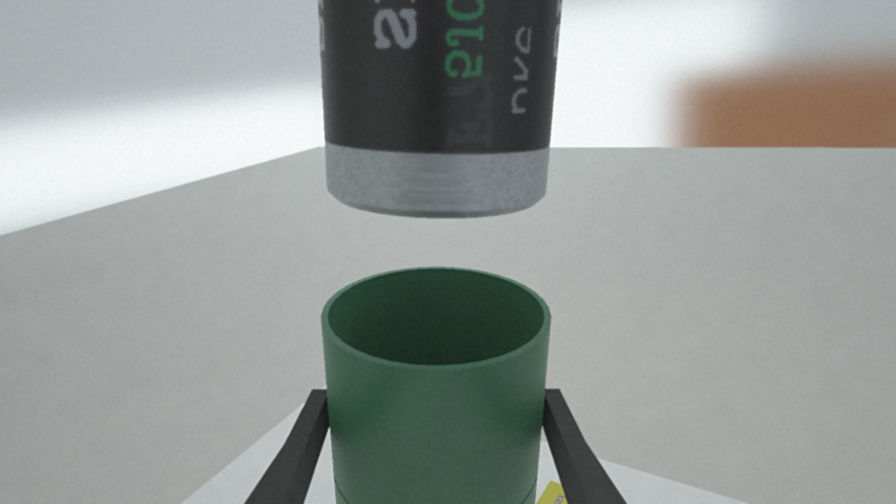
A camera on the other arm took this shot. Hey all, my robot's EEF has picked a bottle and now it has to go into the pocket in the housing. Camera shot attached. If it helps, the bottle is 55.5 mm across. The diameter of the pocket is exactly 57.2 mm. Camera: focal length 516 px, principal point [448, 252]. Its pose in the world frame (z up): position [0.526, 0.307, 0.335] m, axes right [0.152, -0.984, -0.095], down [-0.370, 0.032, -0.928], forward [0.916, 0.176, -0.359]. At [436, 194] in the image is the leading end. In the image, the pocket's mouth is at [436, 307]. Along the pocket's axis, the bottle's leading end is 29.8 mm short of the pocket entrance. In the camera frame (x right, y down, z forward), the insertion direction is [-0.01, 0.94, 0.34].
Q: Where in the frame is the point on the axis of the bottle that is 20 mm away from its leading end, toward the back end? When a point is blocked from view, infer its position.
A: [438, 114]
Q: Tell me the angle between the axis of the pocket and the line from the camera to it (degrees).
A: 64
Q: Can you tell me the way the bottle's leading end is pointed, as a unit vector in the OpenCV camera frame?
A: [-0.03, 0.95, 0.31]
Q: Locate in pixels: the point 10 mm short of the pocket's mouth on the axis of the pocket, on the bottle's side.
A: [436, 273]
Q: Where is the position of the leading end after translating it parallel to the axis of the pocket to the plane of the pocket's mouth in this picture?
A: [436, 299]
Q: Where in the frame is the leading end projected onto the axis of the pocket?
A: [436, 199]
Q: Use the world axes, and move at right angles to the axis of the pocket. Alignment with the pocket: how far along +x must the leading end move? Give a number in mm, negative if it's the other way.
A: -5.3
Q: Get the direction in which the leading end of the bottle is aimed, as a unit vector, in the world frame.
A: [-0.08, 0.11, -0.99]
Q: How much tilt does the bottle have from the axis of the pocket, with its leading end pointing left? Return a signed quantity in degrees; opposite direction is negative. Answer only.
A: +1
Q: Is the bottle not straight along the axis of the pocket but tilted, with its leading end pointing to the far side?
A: No
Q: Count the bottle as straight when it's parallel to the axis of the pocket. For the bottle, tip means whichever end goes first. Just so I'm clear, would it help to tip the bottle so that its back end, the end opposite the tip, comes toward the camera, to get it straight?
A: Yes
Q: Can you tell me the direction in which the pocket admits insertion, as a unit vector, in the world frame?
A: [-0.04, 0.10, -0.99]
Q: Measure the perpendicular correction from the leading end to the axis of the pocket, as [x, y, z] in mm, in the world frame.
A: [-5.3, -1.0, 0.1]
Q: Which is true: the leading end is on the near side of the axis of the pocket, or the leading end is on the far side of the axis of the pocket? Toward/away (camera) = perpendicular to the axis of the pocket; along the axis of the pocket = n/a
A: Far side
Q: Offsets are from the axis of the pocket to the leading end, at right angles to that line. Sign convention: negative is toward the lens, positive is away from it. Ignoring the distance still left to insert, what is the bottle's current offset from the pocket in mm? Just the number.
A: 5.4
